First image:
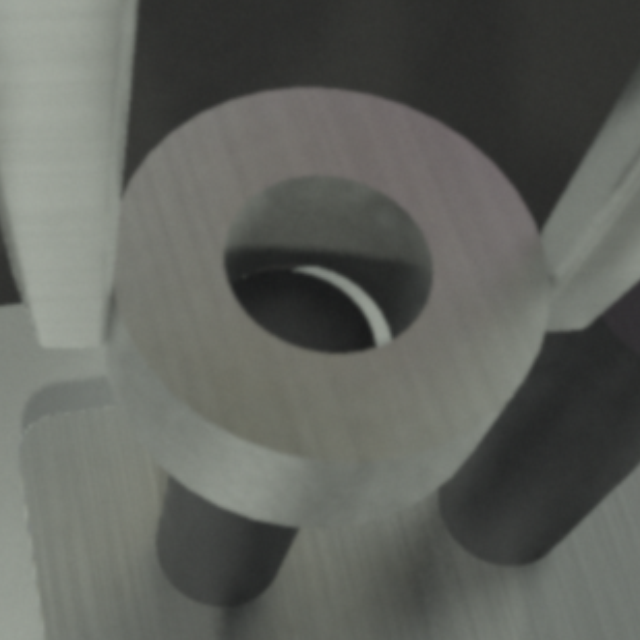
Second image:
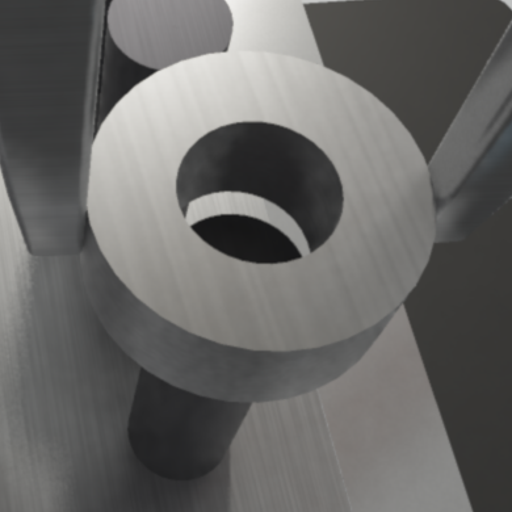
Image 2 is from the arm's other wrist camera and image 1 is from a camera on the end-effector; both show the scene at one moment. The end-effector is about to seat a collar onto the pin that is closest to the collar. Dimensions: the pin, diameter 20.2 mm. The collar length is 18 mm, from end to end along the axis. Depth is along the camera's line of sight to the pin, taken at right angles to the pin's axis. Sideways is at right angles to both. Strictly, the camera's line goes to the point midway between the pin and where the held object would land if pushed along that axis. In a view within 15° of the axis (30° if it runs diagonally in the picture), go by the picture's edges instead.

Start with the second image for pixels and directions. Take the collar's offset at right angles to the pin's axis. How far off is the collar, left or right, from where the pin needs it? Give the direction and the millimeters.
1.1 mm left
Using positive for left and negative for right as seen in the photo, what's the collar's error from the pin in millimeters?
+1.1 mm
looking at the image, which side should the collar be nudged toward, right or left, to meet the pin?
right
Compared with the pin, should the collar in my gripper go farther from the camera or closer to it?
It should go closer to the camera.
